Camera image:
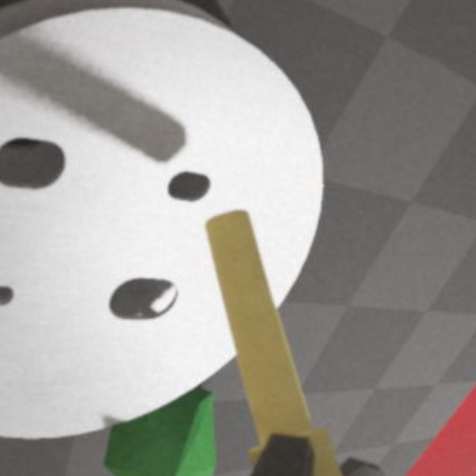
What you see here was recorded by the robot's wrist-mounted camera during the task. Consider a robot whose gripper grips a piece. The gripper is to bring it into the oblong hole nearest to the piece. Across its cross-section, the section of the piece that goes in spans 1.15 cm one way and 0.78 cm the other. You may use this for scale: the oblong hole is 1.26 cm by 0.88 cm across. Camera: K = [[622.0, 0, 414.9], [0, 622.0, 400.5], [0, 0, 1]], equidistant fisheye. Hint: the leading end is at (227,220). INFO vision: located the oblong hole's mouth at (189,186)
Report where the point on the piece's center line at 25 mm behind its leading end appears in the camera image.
(250,310)
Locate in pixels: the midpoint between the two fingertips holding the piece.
(307,469)
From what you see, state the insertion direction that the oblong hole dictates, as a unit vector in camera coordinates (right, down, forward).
[-0.57, -0.70, 0.42]
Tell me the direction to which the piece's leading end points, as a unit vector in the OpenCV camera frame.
[-0.33, -0.92, 0.22]
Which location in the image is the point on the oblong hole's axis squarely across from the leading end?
(211,217)
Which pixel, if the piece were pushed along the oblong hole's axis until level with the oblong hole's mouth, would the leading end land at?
(204,189)
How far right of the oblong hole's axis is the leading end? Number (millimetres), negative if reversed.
+2.7
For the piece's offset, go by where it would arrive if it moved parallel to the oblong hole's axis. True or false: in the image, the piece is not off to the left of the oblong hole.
True
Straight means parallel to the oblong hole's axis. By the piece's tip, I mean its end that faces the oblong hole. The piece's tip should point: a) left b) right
a
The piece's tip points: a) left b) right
b
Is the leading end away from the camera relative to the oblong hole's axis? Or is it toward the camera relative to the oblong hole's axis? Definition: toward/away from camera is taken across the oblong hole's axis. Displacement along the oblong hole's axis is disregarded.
Away
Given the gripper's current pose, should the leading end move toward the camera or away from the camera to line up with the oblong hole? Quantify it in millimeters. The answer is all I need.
3.7 mm toward
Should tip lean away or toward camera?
away
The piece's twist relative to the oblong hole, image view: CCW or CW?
CCW
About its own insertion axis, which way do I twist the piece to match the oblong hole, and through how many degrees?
Clockwise, through 41 degrees.
